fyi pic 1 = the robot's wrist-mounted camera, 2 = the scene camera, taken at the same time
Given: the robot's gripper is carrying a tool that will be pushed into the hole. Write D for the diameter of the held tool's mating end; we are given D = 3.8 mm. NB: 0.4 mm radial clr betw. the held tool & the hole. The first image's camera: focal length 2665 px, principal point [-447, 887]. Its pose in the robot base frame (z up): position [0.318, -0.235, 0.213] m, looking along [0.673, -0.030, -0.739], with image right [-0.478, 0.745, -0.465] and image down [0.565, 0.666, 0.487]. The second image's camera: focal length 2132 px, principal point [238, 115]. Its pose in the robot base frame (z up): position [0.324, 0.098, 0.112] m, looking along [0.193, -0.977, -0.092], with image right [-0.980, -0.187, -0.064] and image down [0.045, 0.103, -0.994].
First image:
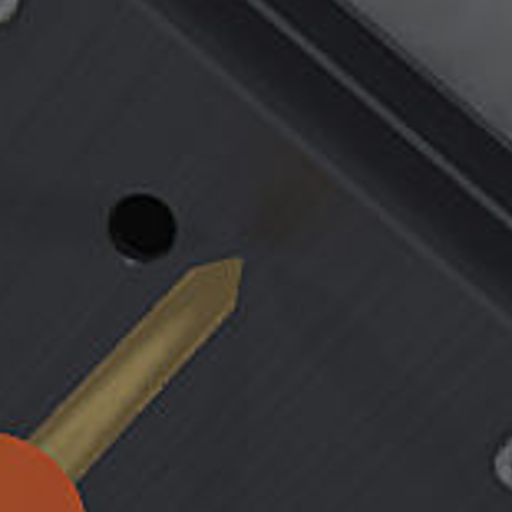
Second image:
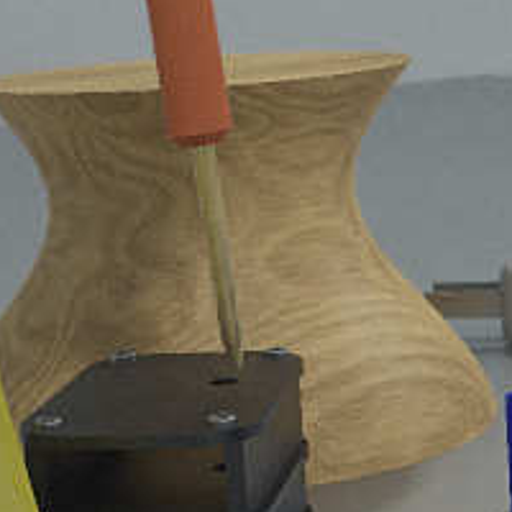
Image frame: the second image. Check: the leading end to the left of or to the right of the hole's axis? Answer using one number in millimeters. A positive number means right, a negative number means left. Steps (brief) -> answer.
Leading end at [238, 373], hole at [222, 381]
Gap along the axis ≈ 2.7 mm
Pushed straight in, it lands at [239, 389]
Its miss has a component of 16.3 px right
Scale that way ≈ 6.11 px/mm
Offset = 16.3 / 6.11 = 2.7 mm
=> 2.7
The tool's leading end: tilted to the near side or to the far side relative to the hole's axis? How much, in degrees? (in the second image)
Near side, 2 degrees
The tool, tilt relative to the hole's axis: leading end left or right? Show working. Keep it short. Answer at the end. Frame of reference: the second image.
Leading end at [238, 373]
50 mm back along its center line: [189, 68]
If it were straight, that would be at [218, 65]
The difference has a component of 28.8 px left
At about 6.25 px/mm, that's 28.8 / 6.25 = 4.6 mm
Its back end leans asin(4.6 / 50) = 5° that way, so its leading end points right
=> Right
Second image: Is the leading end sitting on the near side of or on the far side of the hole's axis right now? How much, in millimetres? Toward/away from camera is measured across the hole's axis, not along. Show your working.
The second image: leading end at [238, 373], hole at [222, 381]
The first image: leading end at [238, 260], hole at [140, 229]
Let g be the gap along the axis, d the offset away from the second image's camera, and s the offset to the right in the second image
s ≈ 2.7 mm
In the second image it looks 1.1 mm out along the axis: 0.98 g + 0.21 d = 1.1
In the first image it looks 6.1 mm across the axis (right is positive): -0.96 d - 0.28 s = 6.1
Solving: g = 2.7 mm, d = -7.1 mm
=> Near side, 7.1 mm
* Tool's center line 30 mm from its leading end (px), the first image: [64, 447]
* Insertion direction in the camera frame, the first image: [0.46, -0.49, 0.74]
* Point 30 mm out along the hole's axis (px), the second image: [210, 201]
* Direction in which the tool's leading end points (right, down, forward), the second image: [0.16, 0.99, 0.06]
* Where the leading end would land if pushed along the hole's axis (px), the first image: [249, 248]
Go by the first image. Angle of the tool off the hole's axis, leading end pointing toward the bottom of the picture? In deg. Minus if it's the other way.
-4
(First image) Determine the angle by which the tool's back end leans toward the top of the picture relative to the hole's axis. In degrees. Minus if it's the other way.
-4
